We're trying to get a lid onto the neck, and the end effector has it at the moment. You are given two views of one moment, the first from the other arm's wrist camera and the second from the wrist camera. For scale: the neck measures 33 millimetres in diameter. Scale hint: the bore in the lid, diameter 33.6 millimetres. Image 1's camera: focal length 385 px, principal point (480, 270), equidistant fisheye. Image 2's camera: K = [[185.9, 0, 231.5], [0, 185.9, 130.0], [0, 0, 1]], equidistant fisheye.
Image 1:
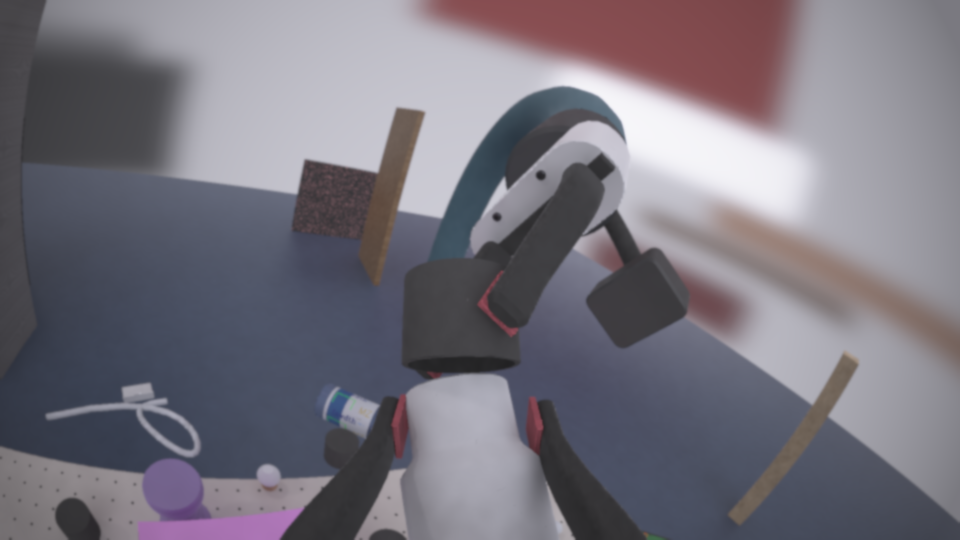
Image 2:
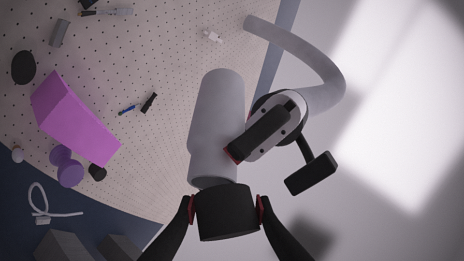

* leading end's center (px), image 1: (461, 365)
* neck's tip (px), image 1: (456, 390)
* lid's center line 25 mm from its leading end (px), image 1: (460, 290)
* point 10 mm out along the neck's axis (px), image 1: (451, 362)
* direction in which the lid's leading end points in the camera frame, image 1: [0.03, 0.92, -0.39]
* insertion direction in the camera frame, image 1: [0.18, 0.81, -0.55]
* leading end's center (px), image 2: (222, 194)
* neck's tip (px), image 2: (211, 184)
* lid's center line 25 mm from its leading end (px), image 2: (229, 231)
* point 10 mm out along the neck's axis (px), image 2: (210, 198)
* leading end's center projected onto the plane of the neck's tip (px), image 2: (222, 186)
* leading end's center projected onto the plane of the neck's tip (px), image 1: (464, 382)
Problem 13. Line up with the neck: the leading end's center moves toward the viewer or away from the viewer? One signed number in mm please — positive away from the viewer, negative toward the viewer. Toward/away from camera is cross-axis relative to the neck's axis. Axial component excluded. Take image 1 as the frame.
6.9
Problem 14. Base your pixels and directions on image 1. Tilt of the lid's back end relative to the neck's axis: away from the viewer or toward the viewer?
toward
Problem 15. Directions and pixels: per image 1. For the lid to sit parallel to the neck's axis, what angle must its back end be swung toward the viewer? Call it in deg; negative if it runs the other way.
-11
